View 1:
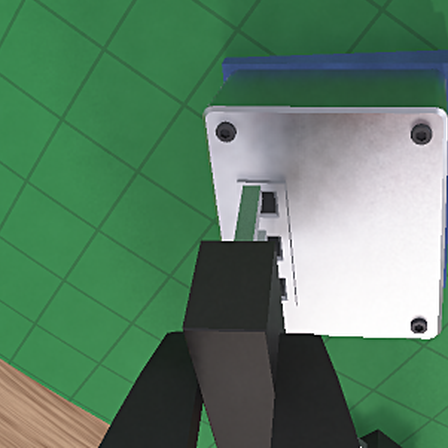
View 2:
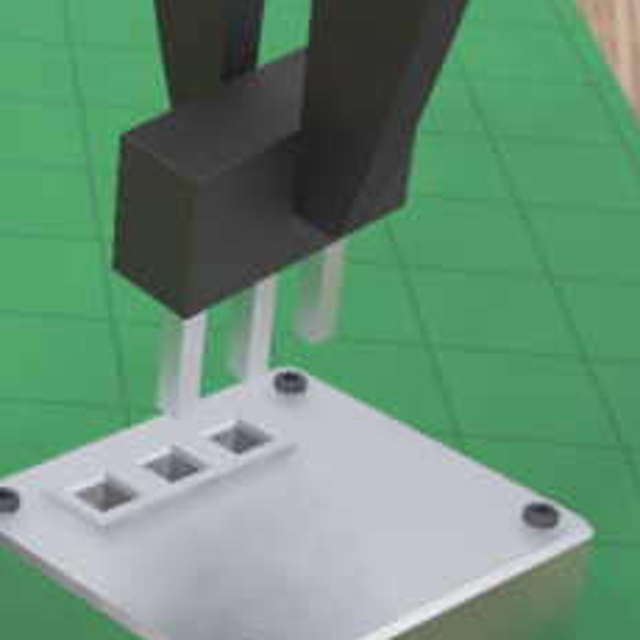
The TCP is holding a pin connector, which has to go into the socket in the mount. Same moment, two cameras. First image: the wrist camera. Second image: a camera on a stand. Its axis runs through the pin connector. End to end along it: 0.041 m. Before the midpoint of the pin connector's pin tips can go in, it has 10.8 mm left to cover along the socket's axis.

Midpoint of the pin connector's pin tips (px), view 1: [258, 235]
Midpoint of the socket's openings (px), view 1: [267, 248]
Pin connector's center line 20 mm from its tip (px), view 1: [249, 306]
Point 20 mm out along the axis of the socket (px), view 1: [247, 301]
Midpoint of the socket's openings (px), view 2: [171, 463]
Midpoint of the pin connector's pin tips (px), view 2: [246, 370]
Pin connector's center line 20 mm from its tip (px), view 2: [259, 245]
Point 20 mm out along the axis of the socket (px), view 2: [186, 325]
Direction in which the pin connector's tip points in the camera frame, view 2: [0.04, 0.78, 0.63]
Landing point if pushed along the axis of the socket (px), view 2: [237, 442]
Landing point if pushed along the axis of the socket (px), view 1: [268, 209]
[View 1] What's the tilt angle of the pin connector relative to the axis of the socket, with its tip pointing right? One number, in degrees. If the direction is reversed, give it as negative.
-9.5
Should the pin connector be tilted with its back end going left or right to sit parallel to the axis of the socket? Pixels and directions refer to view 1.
Left
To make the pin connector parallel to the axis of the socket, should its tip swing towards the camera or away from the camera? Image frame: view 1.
Away
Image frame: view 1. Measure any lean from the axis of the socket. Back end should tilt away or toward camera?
toward
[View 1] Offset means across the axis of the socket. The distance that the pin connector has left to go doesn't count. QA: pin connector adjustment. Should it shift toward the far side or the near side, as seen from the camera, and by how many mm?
Far side, 10 mm
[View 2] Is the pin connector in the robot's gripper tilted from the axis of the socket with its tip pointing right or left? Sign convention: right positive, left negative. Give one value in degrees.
0.9
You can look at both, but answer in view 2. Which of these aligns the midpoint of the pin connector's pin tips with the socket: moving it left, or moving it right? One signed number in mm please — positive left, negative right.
8
